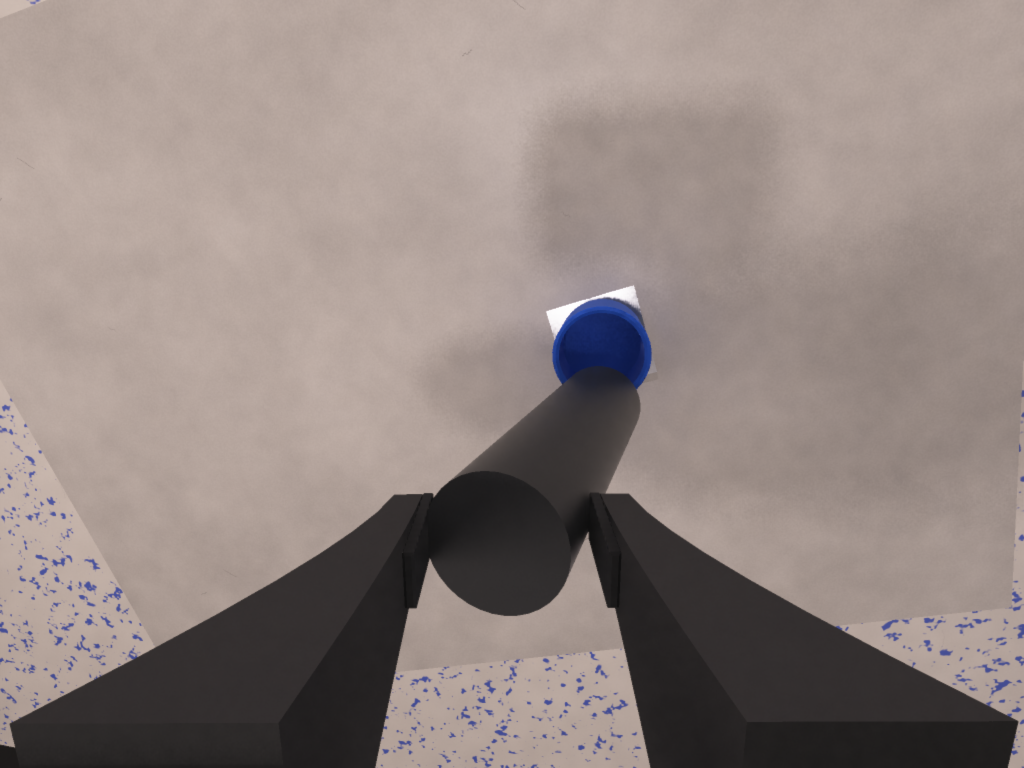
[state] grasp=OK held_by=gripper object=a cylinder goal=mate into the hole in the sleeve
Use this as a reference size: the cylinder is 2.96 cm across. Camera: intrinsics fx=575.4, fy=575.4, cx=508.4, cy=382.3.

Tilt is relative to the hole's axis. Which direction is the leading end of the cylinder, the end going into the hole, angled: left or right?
right
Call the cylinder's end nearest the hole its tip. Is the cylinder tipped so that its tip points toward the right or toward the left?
Its tip points toward the right.
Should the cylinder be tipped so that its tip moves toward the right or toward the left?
Its tip should move toward the left.
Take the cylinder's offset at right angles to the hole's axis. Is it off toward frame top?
No
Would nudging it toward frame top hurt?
No
